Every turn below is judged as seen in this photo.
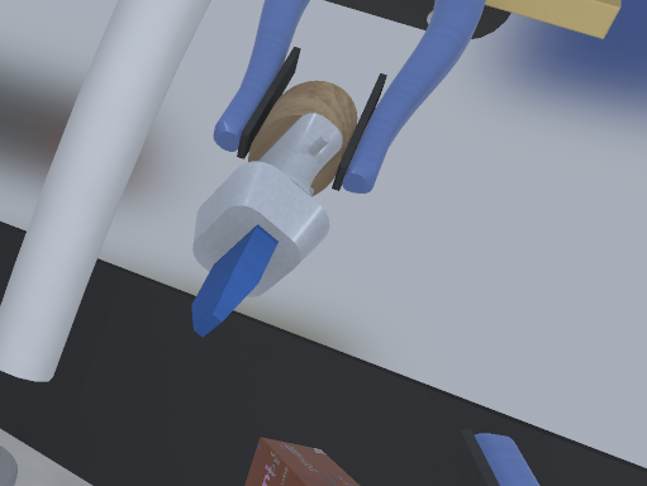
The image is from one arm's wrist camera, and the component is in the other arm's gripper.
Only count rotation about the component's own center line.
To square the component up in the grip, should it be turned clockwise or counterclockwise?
counterclockwise

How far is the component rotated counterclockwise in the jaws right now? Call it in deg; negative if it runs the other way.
-27
